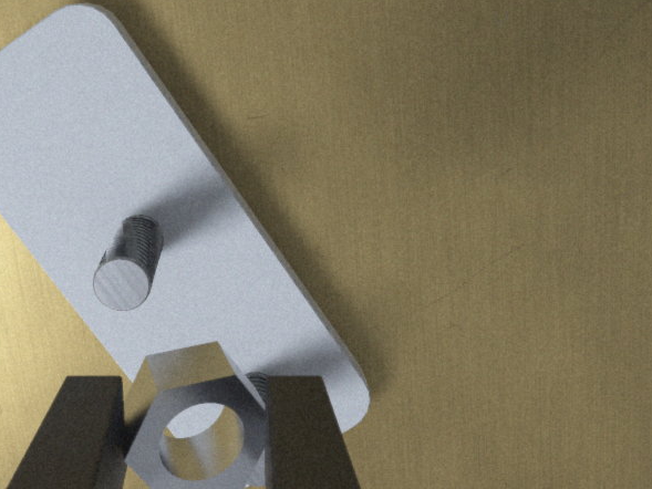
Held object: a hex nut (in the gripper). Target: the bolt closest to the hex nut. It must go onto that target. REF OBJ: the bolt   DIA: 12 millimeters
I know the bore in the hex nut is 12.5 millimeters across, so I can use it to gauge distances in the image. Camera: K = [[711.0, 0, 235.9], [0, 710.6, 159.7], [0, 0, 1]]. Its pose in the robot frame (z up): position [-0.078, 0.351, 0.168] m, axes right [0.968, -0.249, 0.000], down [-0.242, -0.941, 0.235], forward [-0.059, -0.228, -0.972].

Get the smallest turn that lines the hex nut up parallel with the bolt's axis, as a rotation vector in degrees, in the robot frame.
[-5, -16, 0]
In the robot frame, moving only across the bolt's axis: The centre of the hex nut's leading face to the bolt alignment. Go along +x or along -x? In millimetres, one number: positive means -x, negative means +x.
+13.5
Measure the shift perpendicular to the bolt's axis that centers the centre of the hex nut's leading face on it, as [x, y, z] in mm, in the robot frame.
[-13.5, 8.6, 0.0]
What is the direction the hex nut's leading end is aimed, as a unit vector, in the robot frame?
[-0.27, 0.09, -0.96]
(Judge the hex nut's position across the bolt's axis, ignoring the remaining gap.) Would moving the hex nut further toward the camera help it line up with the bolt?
Yes
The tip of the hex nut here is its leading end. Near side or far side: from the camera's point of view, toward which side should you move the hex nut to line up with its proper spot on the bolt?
Near side
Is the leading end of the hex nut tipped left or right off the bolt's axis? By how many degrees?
16 degrees left
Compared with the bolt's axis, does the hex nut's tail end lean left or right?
right
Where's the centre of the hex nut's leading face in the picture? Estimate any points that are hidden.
(186, 402)
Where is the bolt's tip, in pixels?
(121, 285)
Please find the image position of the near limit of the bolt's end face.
(127, 259)
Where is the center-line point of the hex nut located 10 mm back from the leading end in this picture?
(202, 441)
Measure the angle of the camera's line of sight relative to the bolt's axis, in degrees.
25
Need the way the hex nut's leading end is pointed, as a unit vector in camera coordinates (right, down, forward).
[-0.28, -0.24, 0.93]
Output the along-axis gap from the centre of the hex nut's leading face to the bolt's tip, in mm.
33.5
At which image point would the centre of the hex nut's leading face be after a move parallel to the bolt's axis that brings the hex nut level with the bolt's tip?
(198, 307)
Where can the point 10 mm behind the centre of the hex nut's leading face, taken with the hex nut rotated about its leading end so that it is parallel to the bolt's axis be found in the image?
(182, 442)
